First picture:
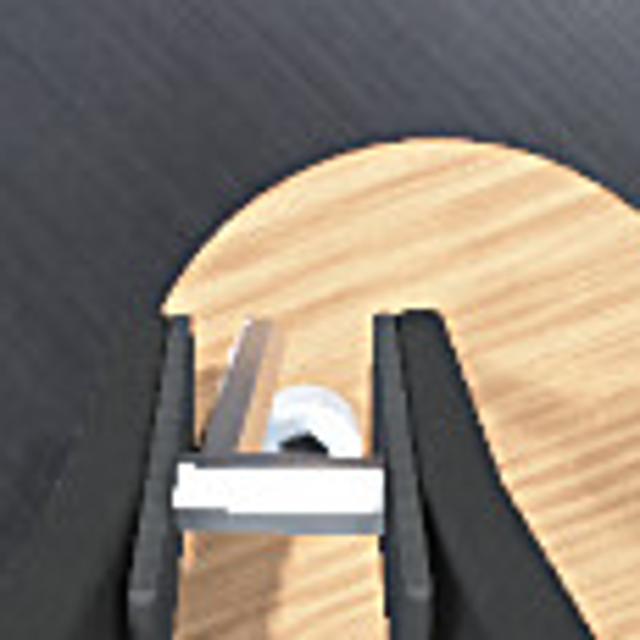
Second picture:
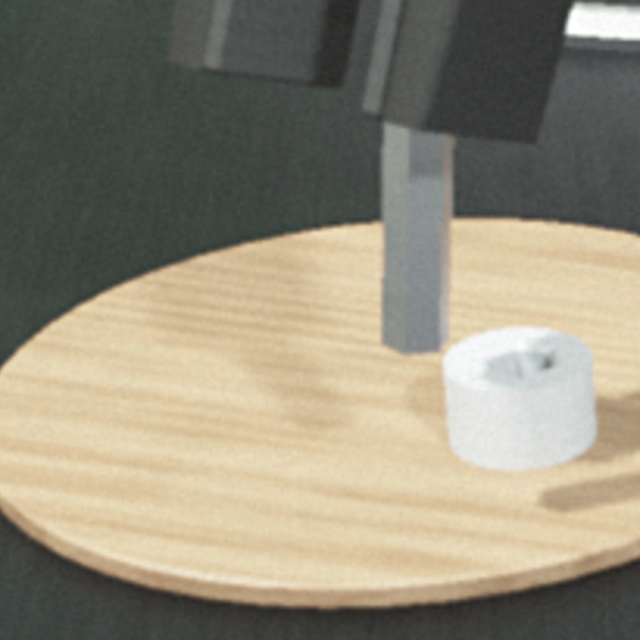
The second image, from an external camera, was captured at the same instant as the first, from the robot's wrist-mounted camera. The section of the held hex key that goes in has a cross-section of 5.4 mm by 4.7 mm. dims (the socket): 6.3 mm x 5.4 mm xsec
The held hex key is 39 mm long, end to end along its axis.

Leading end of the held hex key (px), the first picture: (261, 337)
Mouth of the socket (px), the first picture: (305, 462)
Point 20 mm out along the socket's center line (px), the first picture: (301, 537)
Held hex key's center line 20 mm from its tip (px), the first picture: (239, 411)
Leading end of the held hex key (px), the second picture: (415, 345)
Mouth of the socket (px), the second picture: (518, 359)
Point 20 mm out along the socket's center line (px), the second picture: (505, 145)
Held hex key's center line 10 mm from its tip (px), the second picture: (417, 230)
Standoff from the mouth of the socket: 8.6 mm
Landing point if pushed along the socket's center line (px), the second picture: (422, 440)
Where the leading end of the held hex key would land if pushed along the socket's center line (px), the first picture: (265, 318)
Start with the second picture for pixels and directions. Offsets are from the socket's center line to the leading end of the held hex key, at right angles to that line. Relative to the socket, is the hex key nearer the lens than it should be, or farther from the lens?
Nearer
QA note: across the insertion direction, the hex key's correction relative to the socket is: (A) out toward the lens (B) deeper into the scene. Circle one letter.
B
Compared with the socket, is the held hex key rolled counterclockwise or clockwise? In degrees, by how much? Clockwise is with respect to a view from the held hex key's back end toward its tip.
20 degrees clockwise
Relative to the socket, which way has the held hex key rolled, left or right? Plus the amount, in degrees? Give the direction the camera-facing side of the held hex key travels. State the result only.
20 degrees left
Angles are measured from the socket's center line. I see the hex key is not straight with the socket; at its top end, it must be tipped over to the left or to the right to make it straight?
It must be tipped to the left.
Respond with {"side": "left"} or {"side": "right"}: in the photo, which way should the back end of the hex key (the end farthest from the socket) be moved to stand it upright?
{"side": "left"}
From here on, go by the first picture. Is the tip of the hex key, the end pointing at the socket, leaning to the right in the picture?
Yes
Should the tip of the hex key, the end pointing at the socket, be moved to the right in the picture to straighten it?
No
